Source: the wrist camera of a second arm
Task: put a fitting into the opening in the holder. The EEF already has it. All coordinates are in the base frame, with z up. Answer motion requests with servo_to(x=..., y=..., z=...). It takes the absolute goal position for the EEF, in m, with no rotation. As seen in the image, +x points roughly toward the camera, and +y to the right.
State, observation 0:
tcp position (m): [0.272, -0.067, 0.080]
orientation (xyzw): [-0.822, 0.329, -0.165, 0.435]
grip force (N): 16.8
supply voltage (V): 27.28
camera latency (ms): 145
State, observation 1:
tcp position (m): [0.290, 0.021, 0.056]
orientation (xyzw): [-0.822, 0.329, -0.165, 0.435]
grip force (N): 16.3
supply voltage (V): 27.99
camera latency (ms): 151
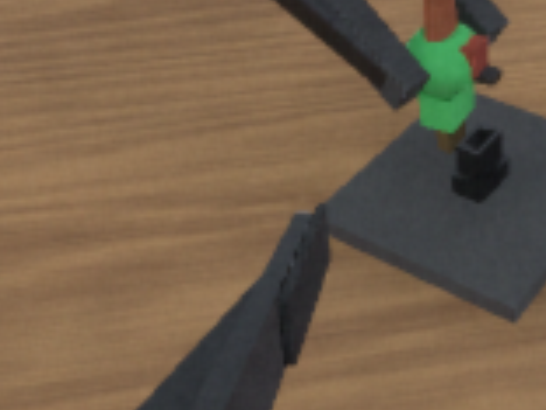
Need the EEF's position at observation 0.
[0.272, -0.067, 0.080]
